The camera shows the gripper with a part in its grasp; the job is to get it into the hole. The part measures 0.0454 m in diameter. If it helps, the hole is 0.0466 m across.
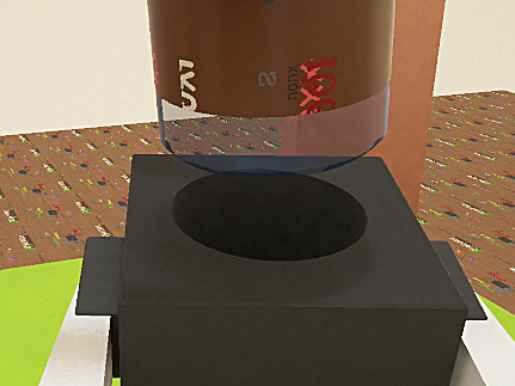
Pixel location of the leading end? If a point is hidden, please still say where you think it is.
(271, 135)
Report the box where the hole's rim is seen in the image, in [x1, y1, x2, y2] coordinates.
[171, 169, 367, 260]
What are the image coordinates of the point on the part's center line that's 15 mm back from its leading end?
(270, 62)
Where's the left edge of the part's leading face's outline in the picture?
(171, 137)
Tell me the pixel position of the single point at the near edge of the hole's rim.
(263, 260)
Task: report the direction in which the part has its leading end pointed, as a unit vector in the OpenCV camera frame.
[0.08, 0.86, 0.50]
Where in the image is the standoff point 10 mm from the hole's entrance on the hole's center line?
(271, 172)
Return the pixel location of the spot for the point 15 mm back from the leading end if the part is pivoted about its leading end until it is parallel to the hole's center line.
(277, 62)
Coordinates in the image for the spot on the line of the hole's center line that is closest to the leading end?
(277, 107)
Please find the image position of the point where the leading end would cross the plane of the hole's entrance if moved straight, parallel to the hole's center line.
(261, 244)
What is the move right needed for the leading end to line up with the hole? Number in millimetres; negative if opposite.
0.8
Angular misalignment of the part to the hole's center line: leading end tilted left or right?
Right
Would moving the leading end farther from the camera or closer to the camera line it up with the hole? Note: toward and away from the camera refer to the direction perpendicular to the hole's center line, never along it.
Farther
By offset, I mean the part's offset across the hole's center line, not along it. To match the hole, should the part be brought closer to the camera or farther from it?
Farther
